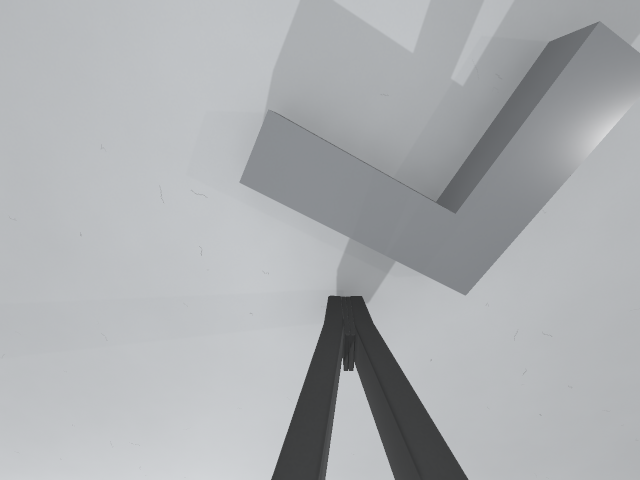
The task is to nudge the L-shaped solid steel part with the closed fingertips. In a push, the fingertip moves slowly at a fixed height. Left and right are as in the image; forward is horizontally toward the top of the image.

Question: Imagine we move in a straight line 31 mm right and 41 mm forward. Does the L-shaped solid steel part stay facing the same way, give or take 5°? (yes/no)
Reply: no

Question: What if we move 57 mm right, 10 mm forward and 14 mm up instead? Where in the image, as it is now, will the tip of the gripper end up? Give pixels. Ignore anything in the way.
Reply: [488, 315]
